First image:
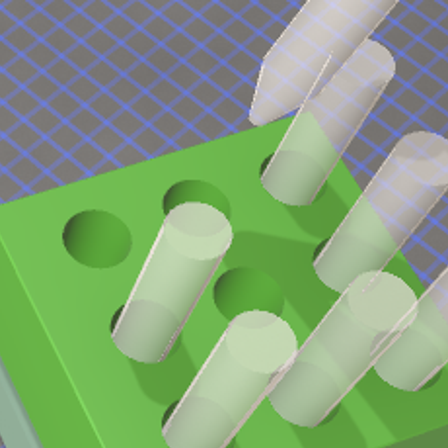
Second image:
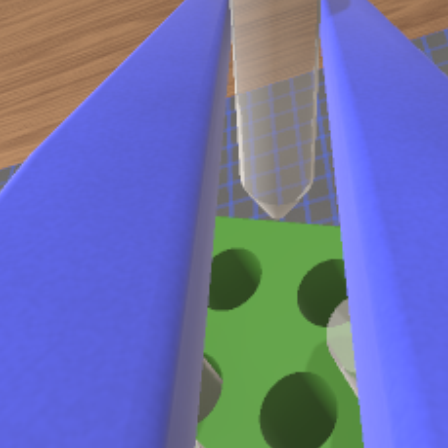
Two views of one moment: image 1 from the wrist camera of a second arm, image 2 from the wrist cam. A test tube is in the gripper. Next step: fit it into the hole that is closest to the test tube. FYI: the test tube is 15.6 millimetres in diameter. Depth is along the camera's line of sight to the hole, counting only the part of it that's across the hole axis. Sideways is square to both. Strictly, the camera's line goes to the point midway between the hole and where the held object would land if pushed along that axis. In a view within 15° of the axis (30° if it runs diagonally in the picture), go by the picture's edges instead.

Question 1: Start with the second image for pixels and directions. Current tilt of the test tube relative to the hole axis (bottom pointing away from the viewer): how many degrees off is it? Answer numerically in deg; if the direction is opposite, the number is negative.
12

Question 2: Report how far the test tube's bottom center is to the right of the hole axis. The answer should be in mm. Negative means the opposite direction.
-1.8

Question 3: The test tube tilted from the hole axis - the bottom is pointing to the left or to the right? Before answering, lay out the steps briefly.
Bottom at (277, 211)
50 mm back along its center line: (275, 55)
If it were straight, that would be at (185, 54)
The difference has a component of 76.3 px to the right
At about 5.4 px/mm, that's 76.3 / 5.4 = 14.1 mm
Its top leans asin(14.1 / 50) = 16° that way, so its bottom points to the left
So: left

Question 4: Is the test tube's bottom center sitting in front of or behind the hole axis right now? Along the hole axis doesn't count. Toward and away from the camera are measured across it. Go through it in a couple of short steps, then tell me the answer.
The second image: bottom at (277, 211), hole at (332, 291)
The first image: bottom at (255, 120), hole at (196, 207)
Let g be the gap along the axis, d the offset away from the second image's camera, and s the offset to the right in the second image
s ≈ -1.8 mm
In the second image it looks 20.4 mm out along the axis: 0.58 g + 0.82 d + 0.01 s = 20.4
In the first image it looks 3.3 mm across the axis (right is positive): -1.0 d - 0.02 s = 3.3
Solving: g = 39.8 mm, d = -3.3 mm
So: in front
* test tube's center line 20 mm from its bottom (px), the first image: (308, 55)
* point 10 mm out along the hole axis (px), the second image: (319, 270)
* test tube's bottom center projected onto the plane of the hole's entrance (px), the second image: (332, 305)
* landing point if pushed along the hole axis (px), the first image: (205, 217)
